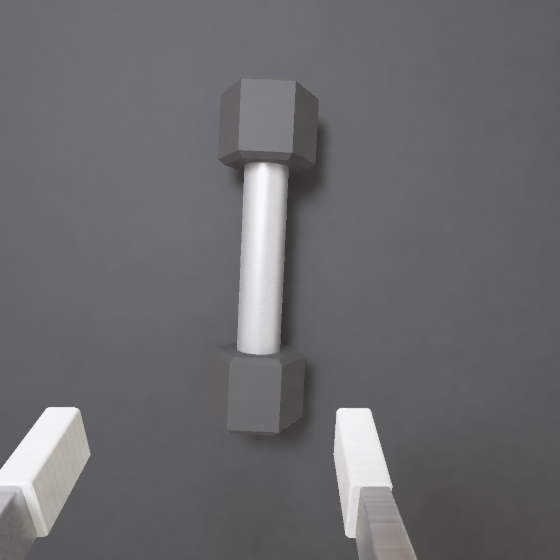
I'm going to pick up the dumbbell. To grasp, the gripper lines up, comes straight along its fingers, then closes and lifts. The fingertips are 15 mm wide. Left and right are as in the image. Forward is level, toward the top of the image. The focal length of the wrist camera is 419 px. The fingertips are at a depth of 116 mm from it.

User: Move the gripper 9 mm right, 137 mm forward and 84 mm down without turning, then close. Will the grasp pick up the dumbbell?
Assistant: No.
